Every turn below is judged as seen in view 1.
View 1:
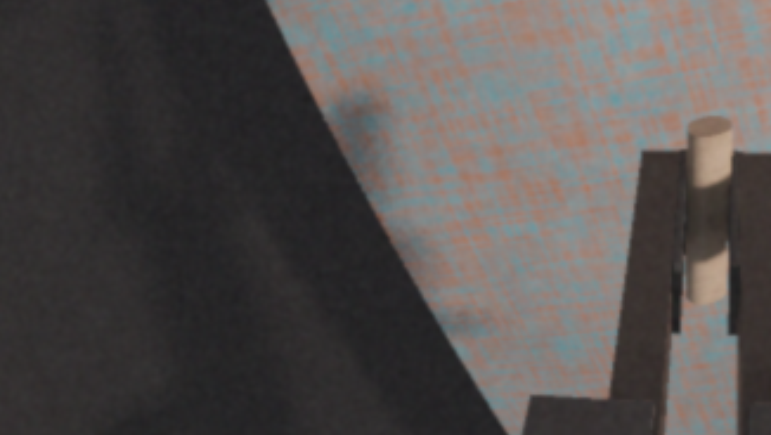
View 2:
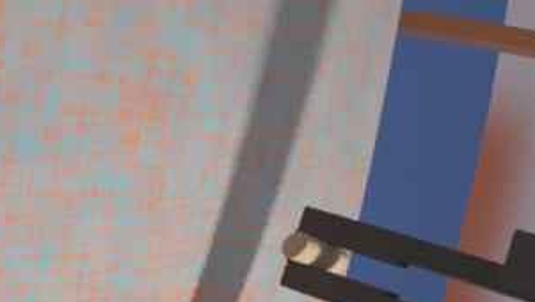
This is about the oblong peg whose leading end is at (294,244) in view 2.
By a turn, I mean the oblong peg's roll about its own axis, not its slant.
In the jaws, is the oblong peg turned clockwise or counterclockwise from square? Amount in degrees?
28° counterclockwise
